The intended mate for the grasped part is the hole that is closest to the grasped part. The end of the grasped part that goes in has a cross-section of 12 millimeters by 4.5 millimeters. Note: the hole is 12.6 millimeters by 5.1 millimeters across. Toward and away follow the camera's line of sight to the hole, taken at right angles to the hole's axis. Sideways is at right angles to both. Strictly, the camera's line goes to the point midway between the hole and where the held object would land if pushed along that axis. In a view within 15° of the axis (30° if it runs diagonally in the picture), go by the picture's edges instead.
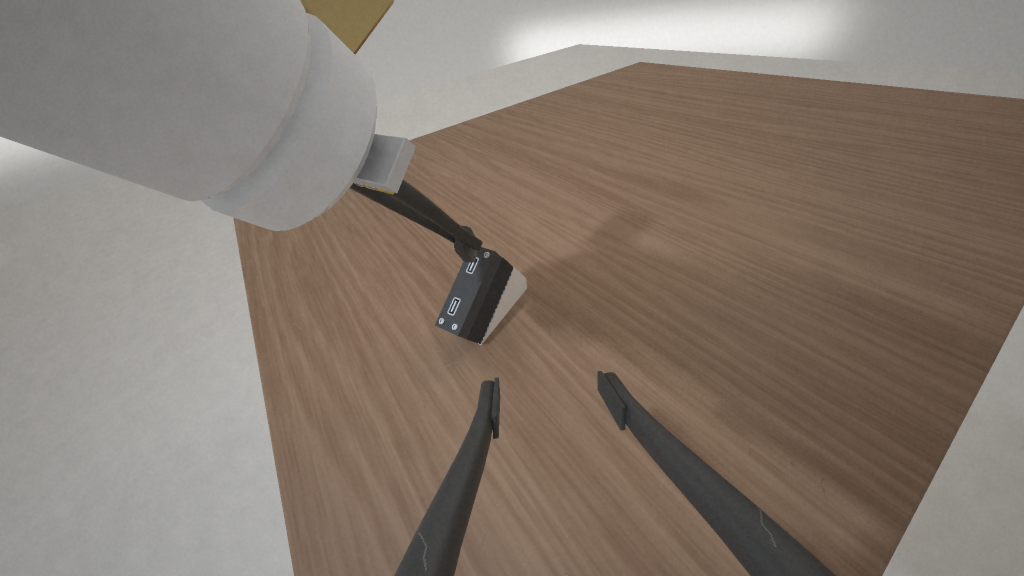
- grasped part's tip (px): [473, 255]
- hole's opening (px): [472, 265]
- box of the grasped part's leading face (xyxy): [469, 247, 478, 262]
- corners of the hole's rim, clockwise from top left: [473, 257], [477, 259], [471, 272], [466, 271]
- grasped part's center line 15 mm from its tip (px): [469, 249]
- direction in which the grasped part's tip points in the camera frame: [0.08, 0.18, 0.98]
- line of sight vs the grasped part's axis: 19°
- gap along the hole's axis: 11 mm
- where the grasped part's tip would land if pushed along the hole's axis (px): [480, 260]

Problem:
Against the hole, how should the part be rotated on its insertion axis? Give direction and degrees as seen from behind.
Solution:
Clockwise 12°

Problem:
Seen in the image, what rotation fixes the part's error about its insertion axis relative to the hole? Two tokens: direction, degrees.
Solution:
clockwise 12

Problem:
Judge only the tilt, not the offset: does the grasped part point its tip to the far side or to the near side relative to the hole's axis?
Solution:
far side

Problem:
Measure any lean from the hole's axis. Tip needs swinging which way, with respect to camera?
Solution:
Toward the camera.

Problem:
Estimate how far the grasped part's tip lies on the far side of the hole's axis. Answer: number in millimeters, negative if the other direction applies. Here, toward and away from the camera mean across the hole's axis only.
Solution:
-3

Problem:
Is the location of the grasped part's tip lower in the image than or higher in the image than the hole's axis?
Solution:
higher

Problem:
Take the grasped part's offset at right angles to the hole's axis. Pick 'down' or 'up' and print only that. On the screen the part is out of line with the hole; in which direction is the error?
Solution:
up

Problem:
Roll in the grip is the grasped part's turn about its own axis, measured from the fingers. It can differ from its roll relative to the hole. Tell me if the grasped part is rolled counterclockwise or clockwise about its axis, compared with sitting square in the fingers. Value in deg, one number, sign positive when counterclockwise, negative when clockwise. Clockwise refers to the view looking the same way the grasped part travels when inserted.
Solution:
12
